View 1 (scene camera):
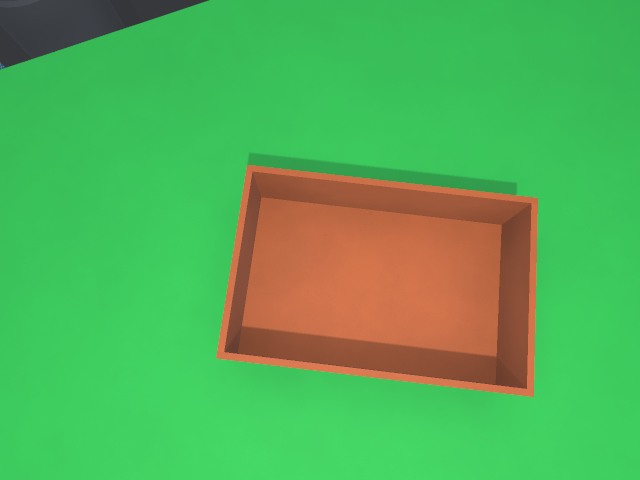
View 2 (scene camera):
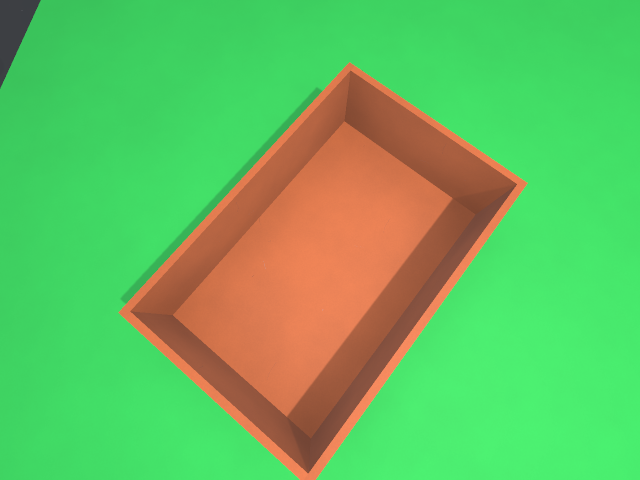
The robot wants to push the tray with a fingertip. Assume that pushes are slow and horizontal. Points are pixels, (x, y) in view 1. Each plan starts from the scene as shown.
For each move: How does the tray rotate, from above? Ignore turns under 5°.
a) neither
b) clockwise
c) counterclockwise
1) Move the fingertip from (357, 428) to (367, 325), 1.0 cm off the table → a
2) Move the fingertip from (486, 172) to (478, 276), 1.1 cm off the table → b
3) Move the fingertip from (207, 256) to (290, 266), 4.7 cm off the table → a
